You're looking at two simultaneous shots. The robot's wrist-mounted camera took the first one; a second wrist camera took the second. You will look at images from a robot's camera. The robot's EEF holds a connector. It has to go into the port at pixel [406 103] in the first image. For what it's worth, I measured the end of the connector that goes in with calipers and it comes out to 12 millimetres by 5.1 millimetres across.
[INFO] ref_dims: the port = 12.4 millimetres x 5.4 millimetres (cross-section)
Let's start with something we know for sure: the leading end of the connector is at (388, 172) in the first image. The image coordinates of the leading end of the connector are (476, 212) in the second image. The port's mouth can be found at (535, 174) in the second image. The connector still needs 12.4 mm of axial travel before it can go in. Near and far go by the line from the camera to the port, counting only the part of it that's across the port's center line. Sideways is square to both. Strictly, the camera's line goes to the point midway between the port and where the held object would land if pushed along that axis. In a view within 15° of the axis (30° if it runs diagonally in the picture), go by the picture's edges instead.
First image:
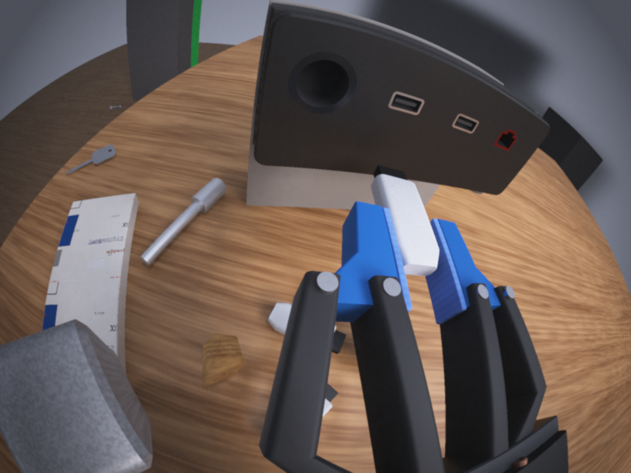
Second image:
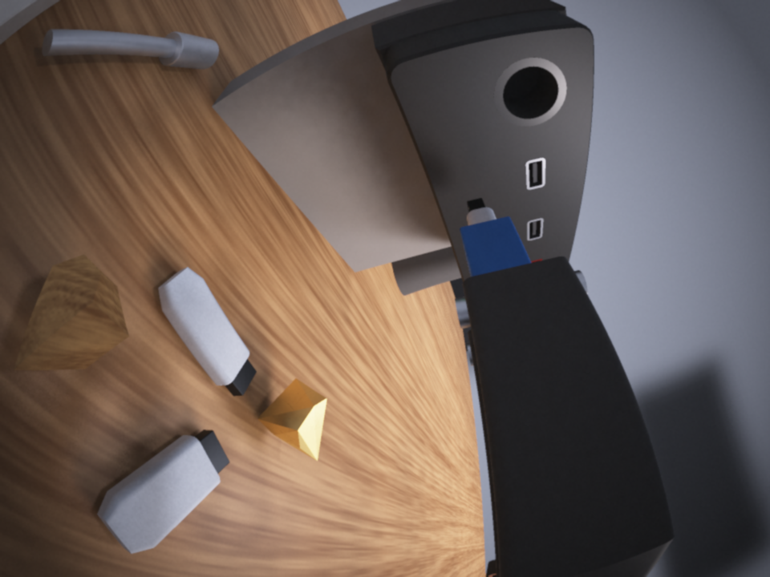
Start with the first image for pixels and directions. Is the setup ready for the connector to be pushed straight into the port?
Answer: No. Swing the connector's back end 5° right and 6° away from the camera, pivoting on its tip. Turn it 2° counterclockwise, as seen from its back end. Move the connector 21.5 mm right and 14.0 mm towards the camera. Then push it straight in.
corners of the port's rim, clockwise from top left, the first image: (395, 93), (422, 101), (416, 113), (390, 105)
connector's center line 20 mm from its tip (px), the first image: (401, 209)
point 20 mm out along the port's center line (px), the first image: (431, 131)
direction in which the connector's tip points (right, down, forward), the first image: [-0.02, -0.80, 0.61]
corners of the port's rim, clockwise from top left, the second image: (528, 163), (542, 159), (542, 184), (529, 187)
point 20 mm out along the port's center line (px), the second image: (557, 215)
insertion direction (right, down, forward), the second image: [-0.07, -0.86, 0.50]
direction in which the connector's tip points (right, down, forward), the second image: [-0.02, -0.80, 0.61]
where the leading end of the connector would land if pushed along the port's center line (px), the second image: (467, 187)
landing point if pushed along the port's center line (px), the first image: (379, 154)
